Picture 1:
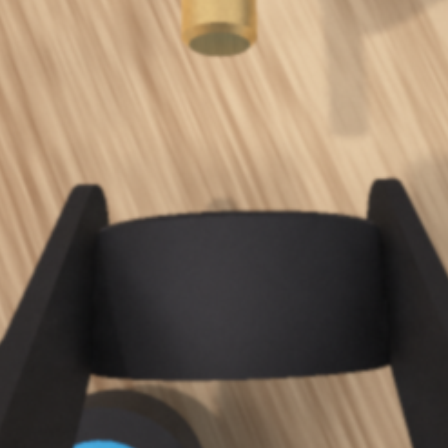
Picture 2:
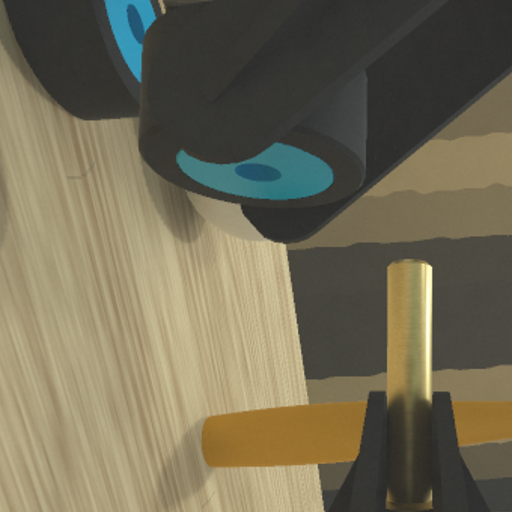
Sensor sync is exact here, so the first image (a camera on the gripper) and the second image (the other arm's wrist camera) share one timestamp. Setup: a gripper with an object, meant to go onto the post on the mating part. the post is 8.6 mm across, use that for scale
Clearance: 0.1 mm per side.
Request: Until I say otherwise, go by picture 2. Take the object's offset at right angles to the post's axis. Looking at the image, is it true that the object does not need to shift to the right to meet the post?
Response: No

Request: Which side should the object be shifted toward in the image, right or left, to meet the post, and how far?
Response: Right, 29.2 mm
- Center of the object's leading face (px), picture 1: (238, 231)
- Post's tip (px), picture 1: (219, 45)
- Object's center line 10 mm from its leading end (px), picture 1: (240, 300)
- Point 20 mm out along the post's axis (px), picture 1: (221, 224)
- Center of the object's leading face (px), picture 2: (258, 172)
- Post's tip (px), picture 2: (409, 263)
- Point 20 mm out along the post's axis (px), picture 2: (409, 163)
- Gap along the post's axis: 17.2 mm
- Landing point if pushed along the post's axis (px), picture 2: (256, 260)
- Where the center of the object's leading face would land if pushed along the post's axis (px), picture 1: (236, 119)

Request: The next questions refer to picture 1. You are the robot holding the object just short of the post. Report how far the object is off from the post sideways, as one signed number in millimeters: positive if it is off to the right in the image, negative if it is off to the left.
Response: +2.1 mm
